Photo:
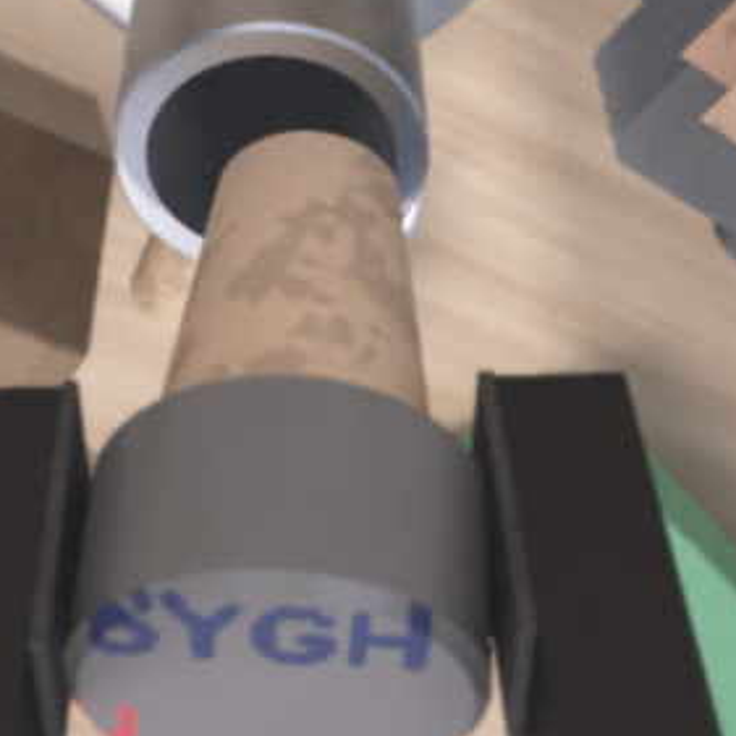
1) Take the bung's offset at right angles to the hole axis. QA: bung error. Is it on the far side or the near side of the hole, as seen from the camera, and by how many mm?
Far side, 2.3 mm
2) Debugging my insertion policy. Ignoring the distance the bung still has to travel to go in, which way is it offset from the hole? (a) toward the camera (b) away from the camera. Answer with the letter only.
b
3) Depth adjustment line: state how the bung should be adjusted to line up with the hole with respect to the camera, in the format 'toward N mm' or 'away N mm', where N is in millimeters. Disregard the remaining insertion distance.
toward 2.3 mm
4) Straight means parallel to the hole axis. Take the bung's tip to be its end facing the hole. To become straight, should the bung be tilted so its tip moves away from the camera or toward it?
It should be tilted so its tip moves away from the camera.
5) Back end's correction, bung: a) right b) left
a
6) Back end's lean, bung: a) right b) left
b
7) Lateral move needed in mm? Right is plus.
-2.9 mm
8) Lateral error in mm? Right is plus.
2.9 mm
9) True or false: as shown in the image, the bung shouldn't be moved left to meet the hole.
False
